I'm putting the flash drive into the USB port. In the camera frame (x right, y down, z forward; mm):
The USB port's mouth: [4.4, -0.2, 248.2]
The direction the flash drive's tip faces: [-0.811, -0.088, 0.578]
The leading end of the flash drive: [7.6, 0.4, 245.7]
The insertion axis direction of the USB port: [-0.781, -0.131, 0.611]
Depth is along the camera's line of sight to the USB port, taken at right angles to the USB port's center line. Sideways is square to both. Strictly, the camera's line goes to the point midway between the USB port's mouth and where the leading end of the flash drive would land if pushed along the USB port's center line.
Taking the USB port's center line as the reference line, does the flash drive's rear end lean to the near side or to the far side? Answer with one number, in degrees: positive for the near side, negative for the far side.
-2
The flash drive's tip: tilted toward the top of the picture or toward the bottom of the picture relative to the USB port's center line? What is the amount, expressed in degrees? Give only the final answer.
3° down
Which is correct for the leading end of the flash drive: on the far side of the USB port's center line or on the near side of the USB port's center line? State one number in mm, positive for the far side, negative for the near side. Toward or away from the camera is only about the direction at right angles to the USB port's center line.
0.0
